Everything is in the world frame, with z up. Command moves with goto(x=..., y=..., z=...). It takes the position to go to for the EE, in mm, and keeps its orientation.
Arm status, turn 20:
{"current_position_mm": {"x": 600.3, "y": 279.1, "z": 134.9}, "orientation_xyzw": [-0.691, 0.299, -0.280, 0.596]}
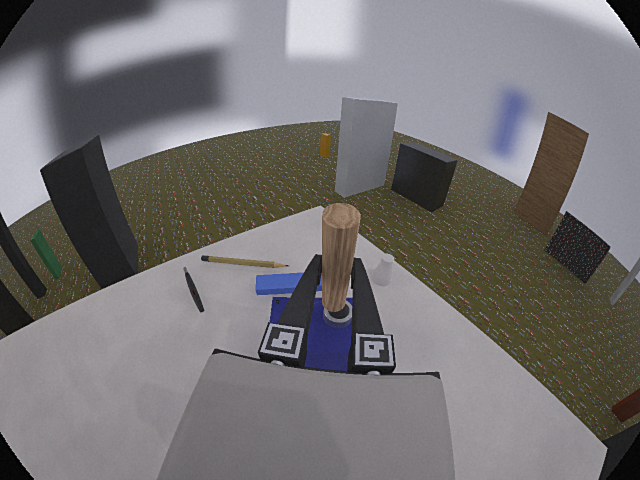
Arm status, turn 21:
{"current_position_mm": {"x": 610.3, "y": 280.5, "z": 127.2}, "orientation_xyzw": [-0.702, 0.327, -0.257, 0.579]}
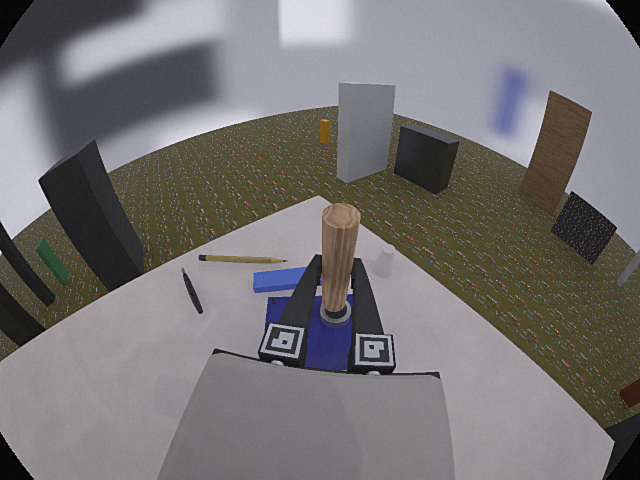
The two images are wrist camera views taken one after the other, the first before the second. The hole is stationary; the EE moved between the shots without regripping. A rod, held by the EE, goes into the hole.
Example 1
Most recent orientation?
[-0.702, 0.327, -0.257, 0.579]

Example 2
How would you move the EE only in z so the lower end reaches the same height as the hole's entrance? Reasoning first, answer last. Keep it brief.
Now at {"x": 610.3, "y": 280.5, "z": 127.2}
Move by {"x": 0.0, "y": 0.0, "z": -9.5}
x: 610.3 + 0.0 = 610.3
y: 280.5 + 0.0 = 280.5
z: 127.2 - 9.5 = 117.7
=> goto(x=610.3, y=280.5, z=117.7)
